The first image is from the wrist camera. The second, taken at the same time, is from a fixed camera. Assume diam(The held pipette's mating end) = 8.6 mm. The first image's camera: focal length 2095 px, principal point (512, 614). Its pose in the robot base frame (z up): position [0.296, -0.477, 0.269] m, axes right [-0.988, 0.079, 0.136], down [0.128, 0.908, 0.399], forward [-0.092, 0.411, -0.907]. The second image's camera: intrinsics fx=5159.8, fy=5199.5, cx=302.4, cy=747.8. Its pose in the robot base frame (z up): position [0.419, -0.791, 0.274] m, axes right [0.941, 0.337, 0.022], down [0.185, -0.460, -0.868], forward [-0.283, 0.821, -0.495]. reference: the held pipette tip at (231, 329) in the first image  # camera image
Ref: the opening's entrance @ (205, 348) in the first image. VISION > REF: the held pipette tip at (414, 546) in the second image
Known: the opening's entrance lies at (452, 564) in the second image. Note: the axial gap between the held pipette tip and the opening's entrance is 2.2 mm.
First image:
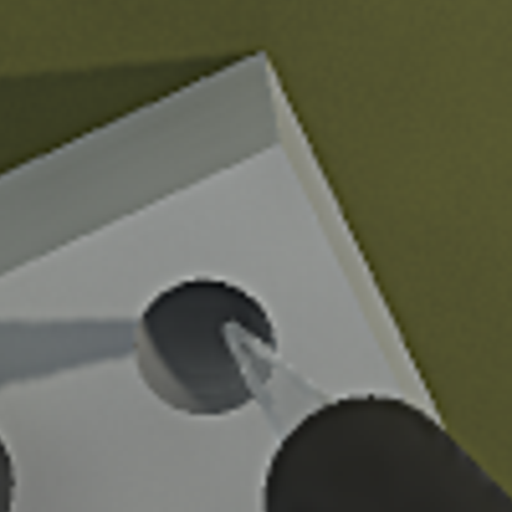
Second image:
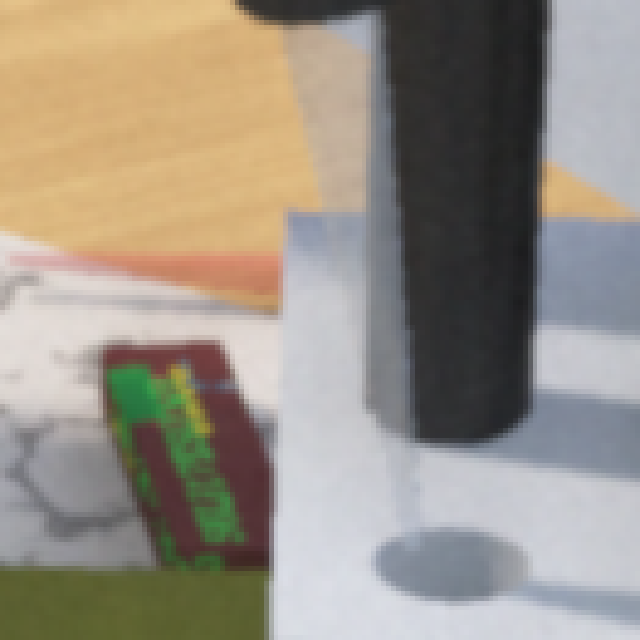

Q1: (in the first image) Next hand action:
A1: Swing the held pipette's rear end 11° to the left, pivoting on its tip. Shift the held pipette 3 mm to the left and 2 mm further from the camera. Then slide it straight in.
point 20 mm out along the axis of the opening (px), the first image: (206, 412)
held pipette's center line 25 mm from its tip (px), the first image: (289, 402)
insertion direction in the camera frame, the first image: [-0.14, -0.40, 0.91]
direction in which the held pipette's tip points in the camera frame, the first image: [-0.32, -0.37, 0.88]
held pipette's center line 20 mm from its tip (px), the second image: (379, 327)
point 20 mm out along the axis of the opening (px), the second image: (460, 349)
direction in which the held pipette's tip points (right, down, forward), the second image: [0.15, 0.89, 0.44]
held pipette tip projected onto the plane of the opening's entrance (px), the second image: (413, 569)
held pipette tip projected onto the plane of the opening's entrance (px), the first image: (231, 323)
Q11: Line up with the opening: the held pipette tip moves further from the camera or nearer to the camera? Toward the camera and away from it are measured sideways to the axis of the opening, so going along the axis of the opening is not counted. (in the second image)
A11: further
